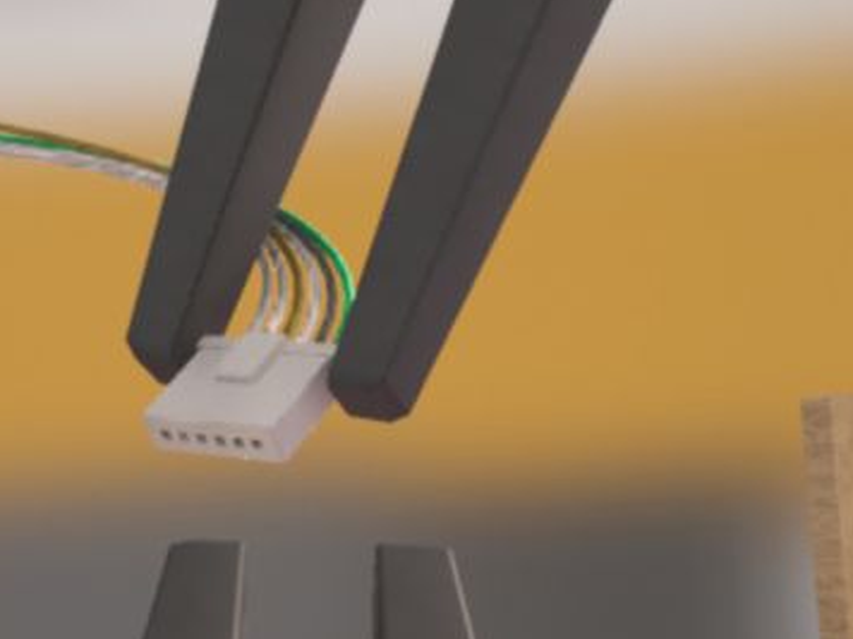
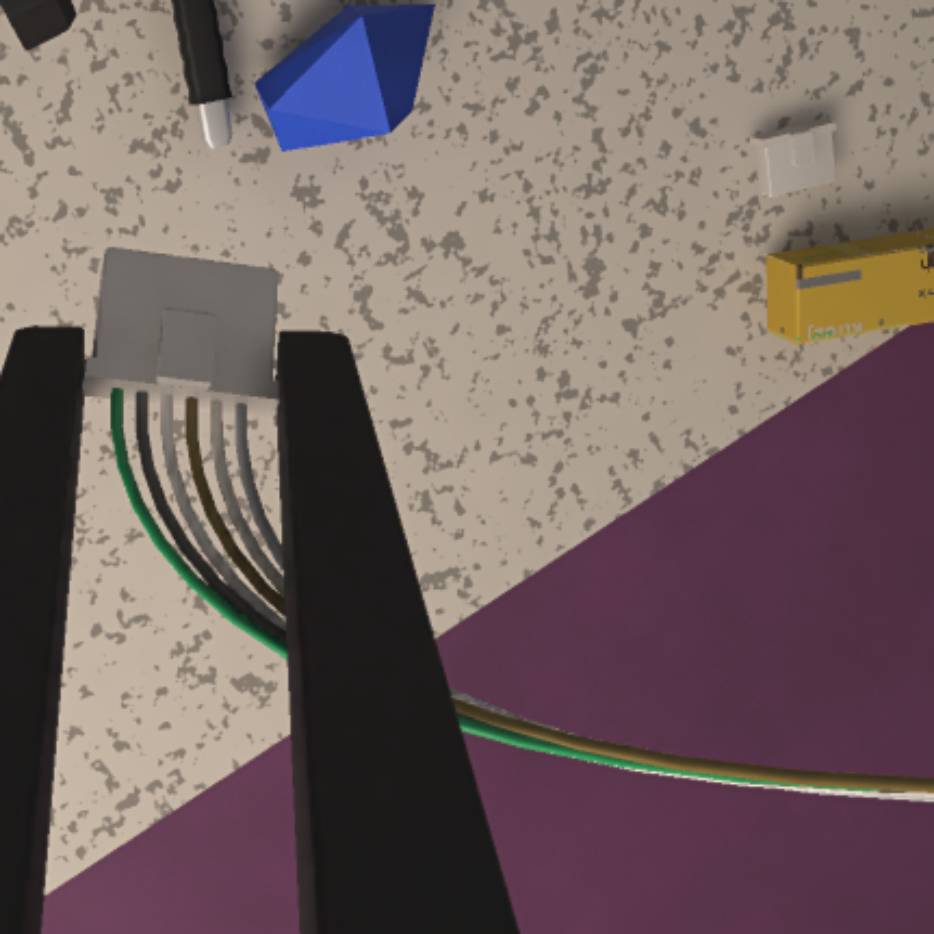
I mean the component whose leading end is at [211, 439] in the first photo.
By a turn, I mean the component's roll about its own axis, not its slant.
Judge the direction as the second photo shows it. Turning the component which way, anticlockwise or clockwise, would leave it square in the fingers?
Anticlockwise

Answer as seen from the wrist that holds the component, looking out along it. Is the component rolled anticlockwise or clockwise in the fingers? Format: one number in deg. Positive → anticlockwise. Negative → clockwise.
-8

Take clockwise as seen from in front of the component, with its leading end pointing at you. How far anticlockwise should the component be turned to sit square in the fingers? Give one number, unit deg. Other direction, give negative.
-8

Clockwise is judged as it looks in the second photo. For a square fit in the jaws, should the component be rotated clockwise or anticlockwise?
Anticlockwise
